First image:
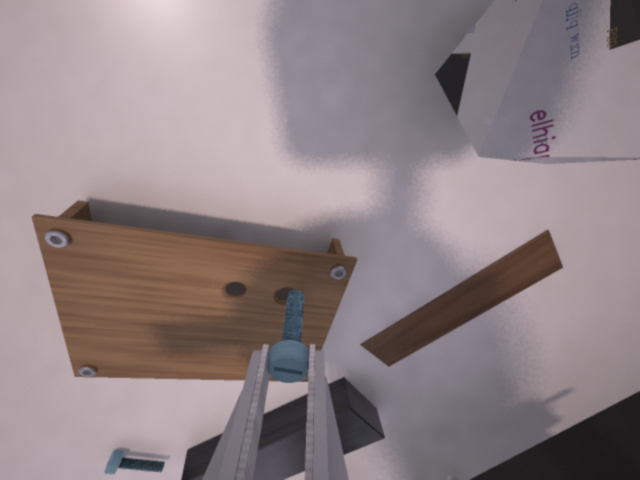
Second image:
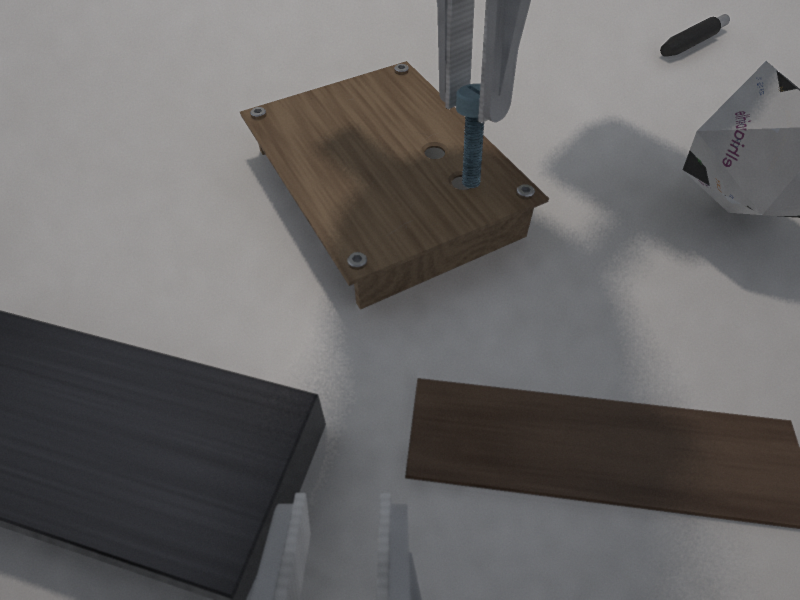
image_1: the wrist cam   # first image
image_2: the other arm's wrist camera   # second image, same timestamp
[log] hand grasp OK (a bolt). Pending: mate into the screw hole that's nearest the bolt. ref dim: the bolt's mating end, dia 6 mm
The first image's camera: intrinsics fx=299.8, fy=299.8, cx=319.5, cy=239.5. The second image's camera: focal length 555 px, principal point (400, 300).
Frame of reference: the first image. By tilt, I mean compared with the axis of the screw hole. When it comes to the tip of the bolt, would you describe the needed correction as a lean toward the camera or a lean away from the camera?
Toward
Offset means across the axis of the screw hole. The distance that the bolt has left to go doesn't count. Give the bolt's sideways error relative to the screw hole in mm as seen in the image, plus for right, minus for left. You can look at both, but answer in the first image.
+3 mm
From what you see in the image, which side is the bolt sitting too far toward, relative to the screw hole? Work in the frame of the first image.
The right
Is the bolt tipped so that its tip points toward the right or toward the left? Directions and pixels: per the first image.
Its tip points toward the right.
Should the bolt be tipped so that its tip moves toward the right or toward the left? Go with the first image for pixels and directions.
Its tip should move toward the left.
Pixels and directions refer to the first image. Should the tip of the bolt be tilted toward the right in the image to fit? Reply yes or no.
no
